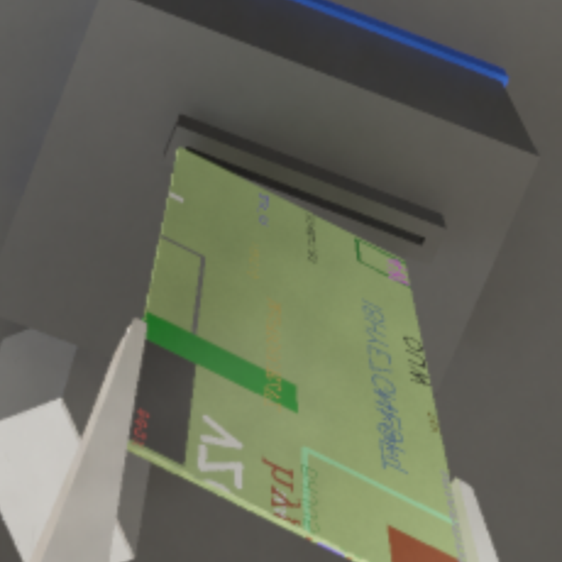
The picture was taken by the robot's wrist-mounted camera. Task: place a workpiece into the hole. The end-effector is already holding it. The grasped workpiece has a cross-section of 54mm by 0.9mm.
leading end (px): (291, 205)
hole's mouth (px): (304, 196)
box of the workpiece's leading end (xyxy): [183, 149, 398, 260]
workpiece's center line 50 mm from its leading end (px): (295, 357)
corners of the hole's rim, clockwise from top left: (187, 146), (424, 237), (420, 245), (184, 155)
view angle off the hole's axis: 27.6°
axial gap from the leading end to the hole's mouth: 2.3 mm
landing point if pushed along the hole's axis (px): (291, 199)

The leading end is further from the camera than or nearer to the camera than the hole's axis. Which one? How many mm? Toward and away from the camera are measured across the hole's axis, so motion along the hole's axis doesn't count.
further, 0.8 mm

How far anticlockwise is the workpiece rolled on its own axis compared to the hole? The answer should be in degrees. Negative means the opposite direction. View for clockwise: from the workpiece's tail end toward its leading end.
-6.1

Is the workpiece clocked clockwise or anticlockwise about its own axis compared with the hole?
clockwise

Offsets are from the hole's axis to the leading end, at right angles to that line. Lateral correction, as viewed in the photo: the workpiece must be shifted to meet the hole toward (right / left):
Right

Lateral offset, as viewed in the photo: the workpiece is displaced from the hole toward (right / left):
Left

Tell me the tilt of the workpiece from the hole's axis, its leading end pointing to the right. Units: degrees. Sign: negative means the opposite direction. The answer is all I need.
-0.2
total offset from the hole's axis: 2.9 mm
